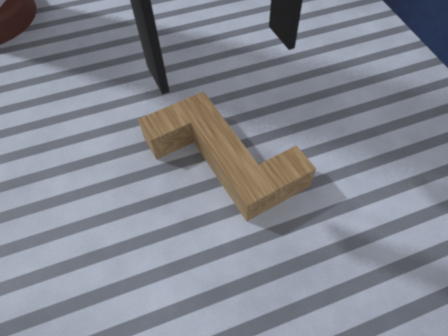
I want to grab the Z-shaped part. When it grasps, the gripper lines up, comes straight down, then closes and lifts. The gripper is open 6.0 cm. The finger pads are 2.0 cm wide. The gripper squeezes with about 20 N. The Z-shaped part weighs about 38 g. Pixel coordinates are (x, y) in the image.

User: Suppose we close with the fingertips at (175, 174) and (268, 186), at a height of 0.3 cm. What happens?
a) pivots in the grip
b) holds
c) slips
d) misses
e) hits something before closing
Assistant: e
